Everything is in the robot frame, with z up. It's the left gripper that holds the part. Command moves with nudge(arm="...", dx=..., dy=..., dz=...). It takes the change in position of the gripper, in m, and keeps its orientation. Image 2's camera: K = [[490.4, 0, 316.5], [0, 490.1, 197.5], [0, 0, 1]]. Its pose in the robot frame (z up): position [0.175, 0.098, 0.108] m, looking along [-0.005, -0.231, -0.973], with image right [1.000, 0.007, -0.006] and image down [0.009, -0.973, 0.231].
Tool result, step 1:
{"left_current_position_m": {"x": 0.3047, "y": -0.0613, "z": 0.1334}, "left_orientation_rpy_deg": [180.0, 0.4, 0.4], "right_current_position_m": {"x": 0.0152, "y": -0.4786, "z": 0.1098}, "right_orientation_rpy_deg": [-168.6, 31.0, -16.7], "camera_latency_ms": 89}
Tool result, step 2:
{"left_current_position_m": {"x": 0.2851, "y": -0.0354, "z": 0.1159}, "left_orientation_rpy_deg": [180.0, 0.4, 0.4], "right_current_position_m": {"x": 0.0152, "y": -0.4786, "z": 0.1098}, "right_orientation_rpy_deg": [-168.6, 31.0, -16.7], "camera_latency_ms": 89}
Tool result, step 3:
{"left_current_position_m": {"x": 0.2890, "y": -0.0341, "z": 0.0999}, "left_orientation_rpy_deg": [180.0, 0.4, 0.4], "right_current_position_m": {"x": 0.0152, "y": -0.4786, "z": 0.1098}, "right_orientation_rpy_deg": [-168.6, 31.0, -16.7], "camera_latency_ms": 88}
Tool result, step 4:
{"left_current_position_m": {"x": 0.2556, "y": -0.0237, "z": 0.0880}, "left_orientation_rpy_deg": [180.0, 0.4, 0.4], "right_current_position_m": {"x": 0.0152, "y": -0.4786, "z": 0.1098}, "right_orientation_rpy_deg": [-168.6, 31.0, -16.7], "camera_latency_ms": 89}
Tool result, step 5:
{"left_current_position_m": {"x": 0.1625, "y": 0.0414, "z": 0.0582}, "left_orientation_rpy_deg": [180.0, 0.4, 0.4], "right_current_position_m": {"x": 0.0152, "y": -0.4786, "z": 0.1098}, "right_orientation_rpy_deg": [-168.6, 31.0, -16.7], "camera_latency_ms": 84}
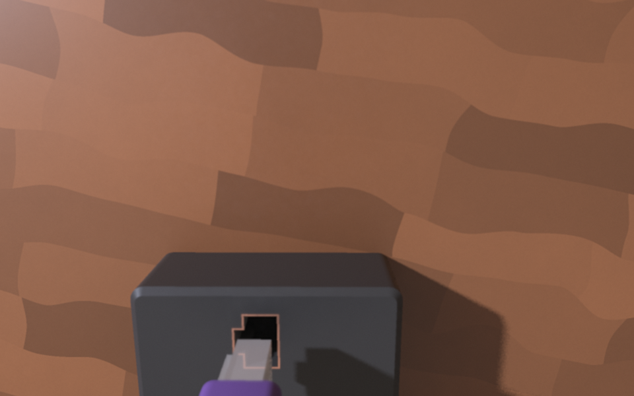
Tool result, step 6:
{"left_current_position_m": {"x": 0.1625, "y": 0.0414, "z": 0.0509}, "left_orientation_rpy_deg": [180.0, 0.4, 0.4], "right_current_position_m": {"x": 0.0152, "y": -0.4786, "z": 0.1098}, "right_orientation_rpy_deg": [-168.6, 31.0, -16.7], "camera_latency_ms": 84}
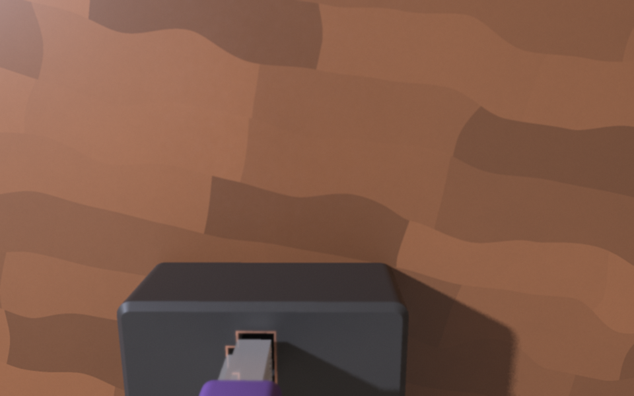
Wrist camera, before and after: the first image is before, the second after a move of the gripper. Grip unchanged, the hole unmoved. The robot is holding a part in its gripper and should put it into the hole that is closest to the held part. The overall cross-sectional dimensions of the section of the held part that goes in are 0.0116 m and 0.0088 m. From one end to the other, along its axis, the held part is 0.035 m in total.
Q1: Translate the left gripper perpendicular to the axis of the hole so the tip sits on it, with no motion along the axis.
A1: nudge(arm="left", dx=0.0001, dy=0.0000, dz=0.0000)
